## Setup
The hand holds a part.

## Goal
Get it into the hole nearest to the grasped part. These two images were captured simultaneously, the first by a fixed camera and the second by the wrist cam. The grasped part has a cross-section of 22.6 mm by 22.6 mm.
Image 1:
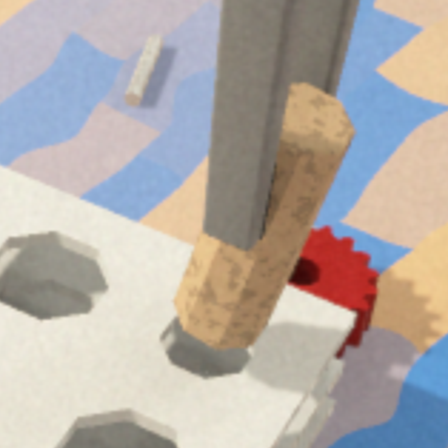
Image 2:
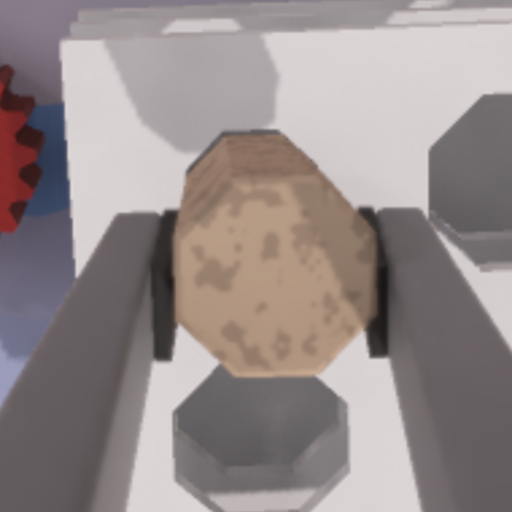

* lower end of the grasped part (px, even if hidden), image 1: (219, 314)
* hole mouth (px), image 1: (207, 343)
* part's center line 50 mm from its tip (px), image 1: (277, 178)
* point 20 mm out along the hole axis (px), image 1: (217, 288)
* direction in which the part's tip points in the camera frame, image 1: [-0.16, 0.68, 0.72]
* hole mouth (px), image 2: (252, 194)
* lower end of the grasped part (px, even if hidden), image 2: (255, 203)
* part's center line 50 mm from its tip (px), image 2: (268, 249)
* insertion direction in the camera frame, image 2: [-0.05, -0.23, 0.97]
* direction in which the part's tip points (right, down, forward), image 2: [-0.04, -0.07, 1.00]
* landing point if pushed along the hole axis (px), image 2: (252, 184)
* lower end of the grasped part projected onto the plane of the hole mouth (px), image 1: (213, 347)

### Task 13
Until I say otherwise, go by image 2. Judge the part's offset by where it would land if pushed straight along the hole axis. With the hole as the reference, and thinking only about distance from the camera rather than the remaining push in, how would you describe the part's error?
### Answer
Closer to the camera than the target

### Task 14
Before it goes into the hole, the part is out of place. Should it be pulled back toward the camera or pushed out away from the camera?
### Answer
Pushed out

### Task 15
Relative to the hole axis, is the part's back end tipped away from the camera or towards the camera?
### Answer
towards

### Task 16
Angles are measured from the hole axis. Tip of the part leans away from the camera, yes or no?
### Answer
Yes

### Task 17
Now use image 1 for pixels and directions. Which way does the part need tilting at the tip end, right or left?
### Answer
Right

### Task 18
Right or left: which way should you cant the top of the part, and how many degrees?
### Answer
Left, 9 degrees
